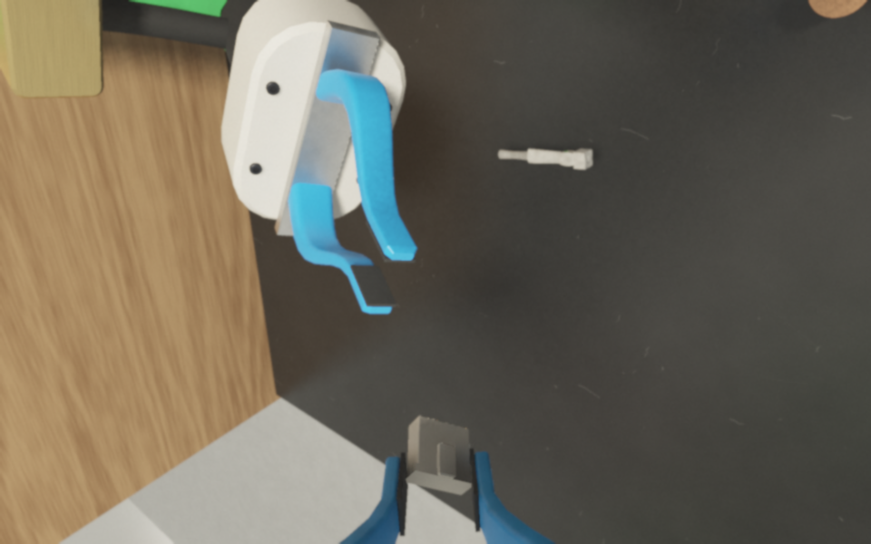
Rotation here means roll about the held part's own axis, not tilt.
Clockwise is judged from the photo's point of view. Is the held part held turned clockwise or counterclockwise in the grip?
clockwise
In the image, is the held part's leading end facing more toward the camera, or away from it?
away
